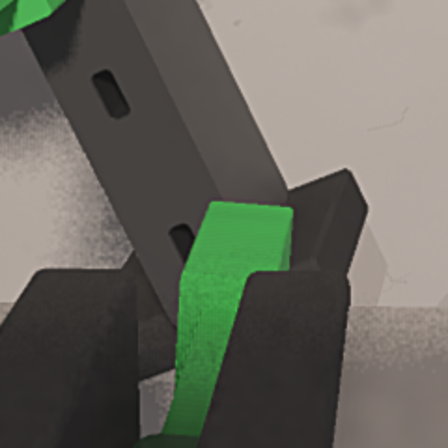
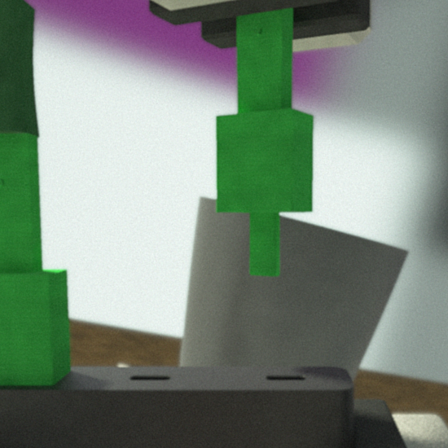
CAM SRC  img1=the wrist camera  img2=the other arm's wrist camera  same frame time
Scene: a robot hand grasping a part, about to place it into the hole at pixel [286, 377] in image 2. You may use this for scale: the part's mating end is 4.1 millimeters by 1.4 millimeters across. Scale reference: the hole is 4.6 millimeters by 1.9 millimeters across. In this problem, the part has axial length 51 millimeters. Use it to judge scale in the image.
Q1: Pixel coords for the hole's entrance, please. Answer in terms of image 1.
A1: [187, 247]
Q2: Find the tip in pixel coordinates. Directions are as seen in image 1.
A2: [259, 230]
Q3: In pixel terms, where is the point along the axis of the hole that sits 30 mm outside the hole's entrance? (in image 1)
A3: [115, 422]
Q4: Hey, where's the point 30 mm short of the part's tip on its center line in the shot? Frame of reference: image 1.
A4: [203, 424]
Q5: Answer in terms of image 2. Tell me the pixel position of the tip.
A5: [264, 275]
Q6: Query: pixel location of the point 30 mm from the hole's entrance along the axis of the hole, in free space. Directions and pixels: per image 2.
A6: [287, 121]
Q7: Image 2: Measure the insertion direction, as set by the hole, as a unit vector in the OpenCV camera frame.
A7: [0.00, 1.00, 0.10]
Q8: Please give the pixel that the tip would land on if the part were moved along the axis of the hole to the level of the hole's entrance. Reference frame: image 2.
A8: [264, 356]
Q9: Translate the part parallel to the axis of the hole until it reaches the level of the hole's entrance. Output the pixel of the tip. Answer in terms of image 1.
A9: [273, 181]
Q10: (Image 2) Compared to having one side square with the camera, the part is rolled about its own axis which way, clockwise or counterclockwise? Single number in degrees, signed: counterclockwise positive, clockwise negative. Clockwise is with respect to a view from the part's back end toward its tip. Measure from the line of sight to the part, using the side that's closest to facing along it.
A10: -29
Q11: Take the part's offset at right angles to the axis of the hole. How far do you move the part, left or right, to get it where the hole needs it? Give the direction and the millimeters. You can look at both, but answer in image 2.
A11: 2.8 mm right
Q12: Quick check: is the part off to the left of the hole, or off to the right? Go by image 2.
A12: It's off to the left.
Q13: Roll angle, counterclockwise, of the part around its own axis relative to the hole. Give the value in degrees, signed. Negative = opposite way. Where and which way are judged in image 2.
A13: -29
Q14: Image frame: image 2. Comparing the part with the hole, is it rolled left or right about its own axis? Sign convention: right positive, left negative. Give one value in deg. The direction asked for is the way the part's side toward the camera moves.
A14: -29
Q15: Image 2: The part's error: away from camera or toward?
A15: Away from the camera.
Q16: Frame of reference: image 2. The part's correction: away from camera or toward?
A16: Toward the camera.
